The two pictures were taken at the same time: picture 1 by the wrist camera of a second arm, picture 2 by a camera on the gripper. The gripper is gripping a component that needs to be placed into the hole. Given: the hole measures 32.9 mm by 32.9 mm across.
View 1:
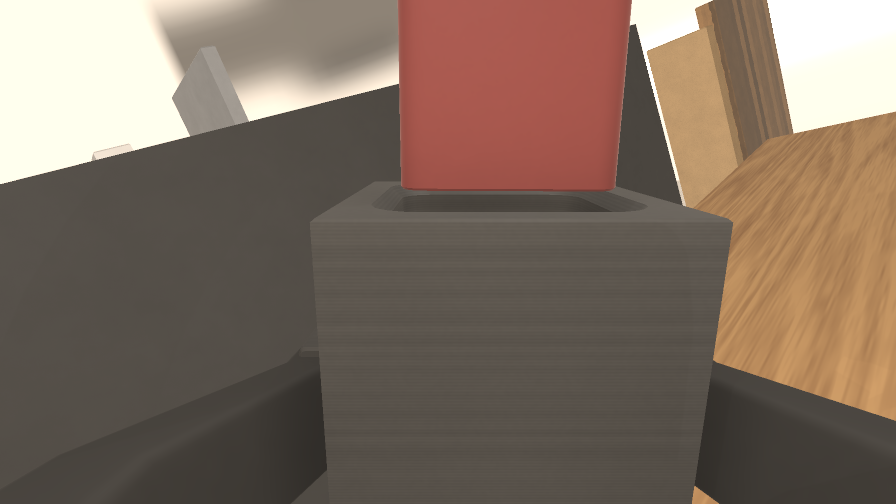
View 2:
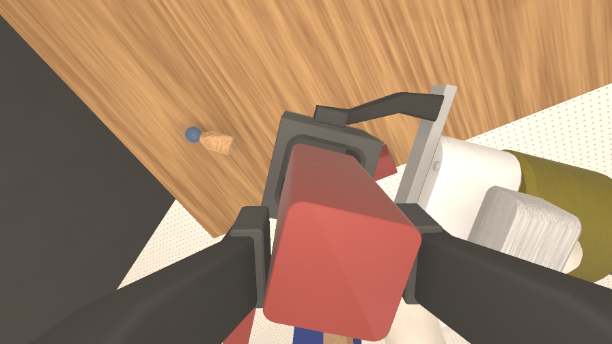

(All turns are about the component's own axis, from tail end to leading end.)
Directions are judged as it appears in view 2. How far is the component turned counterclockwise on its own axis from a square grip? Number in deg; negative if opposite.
-15
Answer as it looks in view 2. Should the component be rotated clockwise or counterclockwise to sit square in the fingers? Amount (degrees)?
15° counterclockwise
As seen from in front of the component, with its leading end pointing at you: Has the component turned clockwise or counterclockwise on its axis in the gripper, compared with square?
Counterclockwise
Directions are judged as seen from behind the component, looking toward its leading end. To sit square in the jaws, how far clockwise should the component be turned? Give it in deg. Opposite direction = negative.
-15
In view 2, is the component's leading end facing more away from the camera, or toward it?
Away
